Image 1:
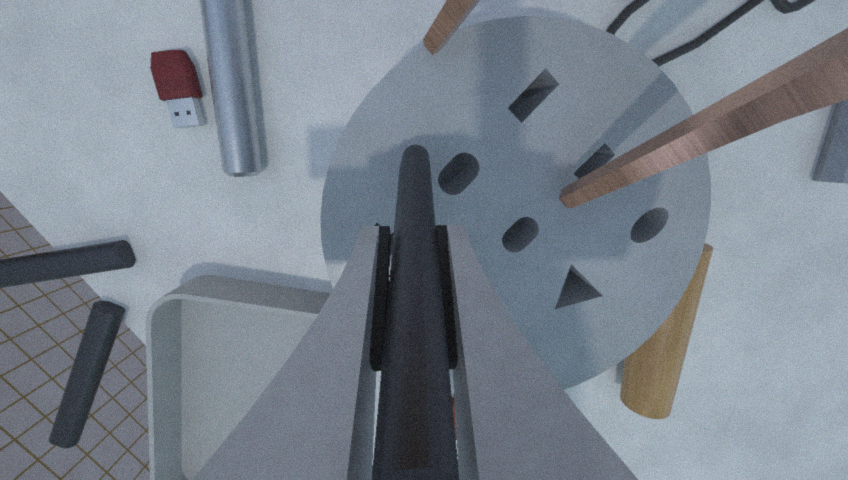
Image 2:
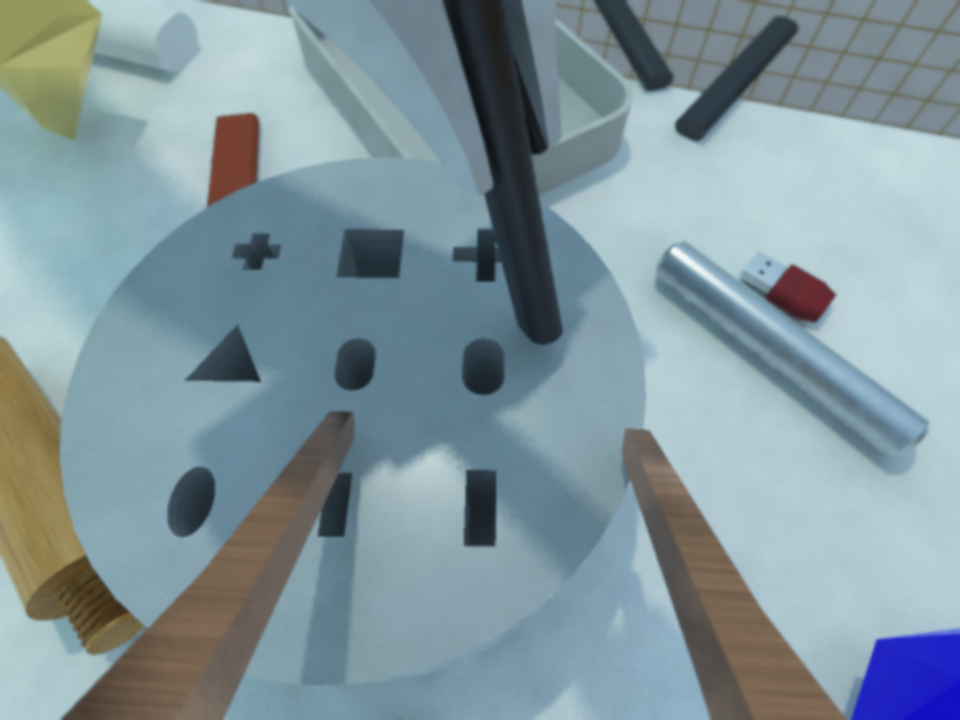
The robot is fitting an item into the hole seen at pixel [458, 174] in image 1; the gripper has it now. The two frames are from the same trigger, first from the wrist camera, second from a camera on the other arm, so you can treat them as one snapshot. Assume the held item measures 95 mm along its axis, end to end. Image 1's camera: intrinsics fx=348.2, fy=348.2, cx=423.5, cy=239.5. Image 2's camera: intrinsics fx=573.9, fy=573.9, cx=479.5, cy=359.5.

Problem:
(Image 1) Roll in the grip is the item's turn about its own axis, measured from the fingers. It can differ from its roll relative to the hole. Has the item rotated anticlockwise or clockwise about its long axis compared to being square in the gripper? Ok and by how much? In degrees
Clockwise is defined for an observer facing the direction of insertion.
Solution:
Clockwise, 14.7°
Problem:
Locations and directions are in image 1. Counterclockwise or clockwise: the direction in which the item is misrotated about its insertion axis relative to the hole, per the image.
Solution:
counterclockwise
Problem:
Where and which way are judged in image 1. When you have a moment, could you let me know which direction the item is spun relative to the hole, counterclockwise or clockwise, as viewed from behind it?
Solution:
Counterclockwise
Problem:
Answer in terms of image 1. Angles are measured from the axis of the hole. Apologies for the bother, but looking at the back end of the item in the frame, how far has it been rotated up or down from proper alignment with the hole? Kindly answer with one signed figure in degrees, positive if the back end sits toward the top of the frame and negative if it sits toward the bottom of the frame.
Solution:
-19.4°
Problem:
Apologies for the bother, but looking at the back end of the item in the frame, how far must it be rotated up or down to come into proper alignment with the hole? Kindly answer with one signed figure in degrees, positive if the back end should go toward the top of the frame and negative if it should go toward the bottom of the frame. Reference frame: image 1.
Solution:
+19.4°
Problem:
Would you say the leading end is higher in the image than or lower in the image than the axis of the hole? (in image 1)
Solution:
Higher
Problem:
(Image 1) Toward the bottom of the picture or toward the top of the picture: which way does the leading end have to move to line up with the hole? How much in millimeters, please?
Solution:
Down, 3.5 mm
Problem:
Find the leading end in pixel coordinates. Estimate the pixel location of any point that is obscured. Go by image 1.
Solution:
(413, 165)
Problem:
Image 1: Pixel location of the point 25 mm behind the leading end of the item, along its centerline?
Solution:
(413, 200)
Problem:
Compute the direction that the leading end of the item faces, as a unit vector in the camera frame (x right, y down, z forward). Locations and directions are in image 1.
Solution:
[-0.02, -0.57, 0.82]
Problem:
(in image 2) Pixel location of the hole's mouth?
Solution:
(483, 366)
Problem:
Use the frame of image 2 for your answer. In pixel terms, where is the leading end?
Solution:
(539, 325)
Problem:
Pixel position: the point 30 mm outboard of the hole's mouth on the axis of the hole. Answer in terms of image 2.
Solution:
(483, 299)
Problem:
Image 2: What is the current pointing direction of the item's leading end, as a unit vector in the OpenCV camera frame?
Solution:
[0.23, 0.66, 0.71]
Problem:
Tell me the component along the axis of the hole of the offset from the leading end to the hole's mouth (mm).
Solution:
6.4 mm
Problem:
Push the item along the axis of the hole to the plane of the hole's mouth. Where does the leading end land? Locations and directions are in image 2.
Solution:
(537, 338)
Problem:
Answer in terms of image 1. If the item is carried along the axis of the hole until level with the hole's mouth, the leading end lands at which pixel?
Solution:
(414, 164)
